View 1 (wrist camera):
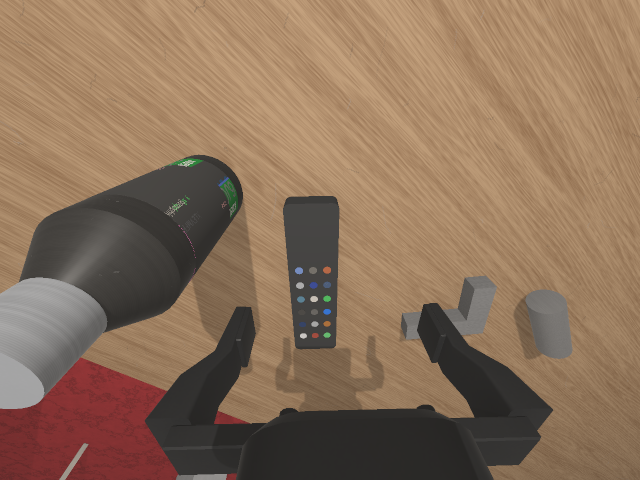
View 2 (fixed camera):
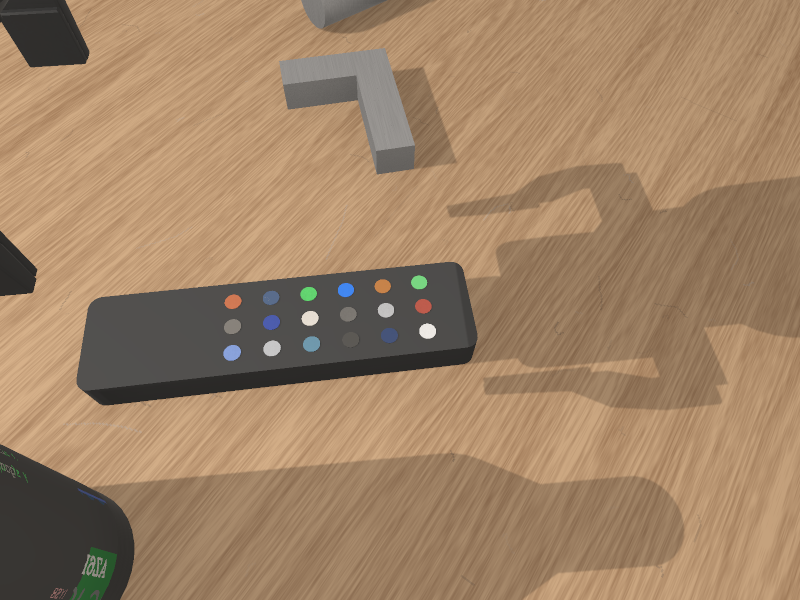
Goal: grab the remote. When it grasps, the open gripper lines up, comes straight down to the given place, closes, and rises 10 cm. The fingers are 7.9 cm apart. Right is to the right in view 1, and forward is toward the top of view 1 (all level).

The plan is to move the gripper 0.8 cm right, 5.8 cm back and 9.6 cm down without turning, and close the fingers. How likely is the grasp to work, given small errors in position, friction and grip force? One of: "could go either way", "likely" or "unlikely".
could go either way

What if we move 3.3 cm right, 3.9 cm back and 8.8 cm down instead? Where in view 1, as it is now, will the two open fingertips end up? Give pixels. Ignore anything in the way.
(320, 274) and (411, 273)

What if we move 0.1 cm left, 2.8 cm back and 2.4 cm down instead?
(266, 322) and (395, 320)

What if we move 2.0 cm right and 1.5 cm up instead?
(293, 346) and (478, 342)

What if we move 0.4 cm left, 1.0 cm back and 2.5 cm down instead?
(257, 299) and (393, 297)
